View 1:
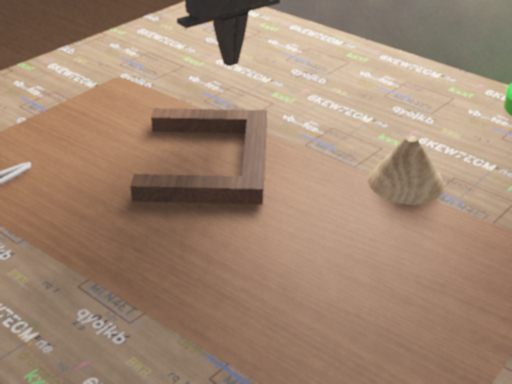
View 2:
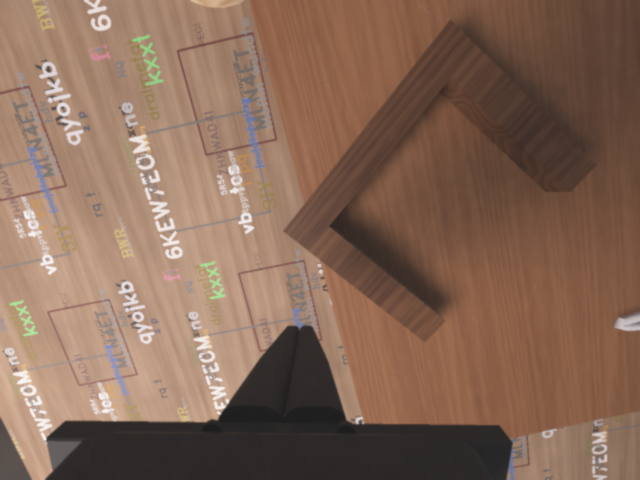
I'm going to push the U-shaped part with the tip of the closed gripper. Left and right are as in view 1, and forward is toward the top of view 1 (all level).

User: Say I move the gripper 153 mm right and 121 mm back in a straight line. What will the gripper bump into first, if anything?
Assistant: Nothing
